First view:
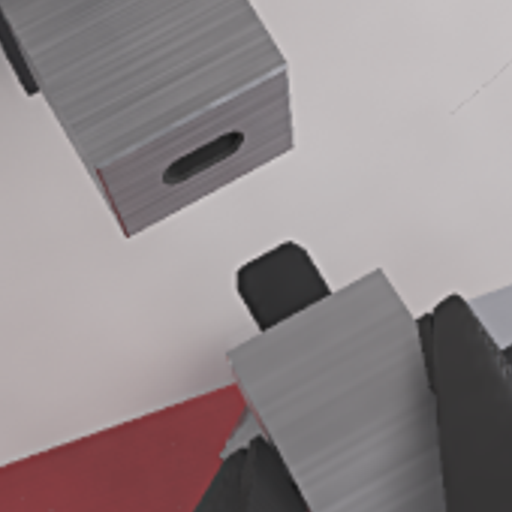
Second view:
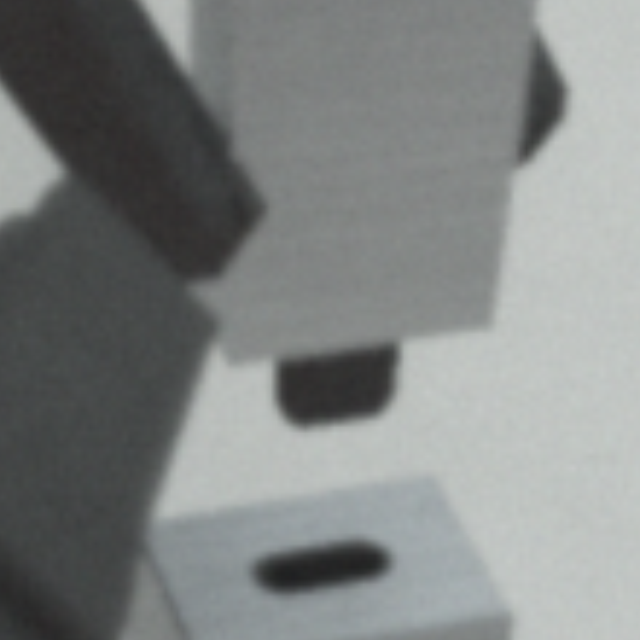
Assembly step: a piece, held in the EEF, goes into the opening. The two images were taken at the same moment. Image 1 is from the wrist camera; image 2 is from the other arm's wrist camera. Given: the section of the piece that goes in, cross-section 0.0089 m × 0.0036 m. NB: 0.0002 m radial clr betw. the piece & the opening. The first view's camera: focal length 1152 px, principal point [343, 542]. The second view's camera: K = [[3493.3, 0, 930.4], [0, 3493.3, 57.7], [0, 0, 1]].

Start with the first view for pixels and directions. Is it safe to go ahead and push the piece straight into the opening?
Yes. It's lined up and straight, so push it straight in.

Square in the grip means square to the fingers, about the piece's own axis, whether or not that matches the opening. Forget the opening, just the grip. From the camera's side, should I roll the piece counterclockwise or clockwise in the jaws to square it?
counterclockwise
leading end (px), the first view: [264, 259]
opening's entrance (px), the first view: [203, 158]
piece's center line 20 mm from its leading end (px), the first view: [355, 410]
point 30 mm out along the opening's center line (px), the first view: [337, 381]
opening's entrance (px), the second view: [322, 566]
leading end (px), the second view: [334, 412]
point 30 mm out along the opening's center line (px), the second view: [345, 218]
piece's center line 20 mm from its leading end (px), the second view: [350, 172]
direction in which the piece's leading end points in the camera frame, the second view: [-0.14, 0.87, 0.48]
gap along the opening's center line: 0.0138 m
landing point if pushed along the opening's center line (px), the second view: [324, 567]
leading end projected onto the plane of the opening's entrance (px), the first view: [204, 158]

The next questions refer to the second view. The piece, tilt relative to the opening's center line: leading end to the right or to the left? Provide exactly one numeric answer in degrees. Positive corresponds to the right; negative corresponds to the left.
0
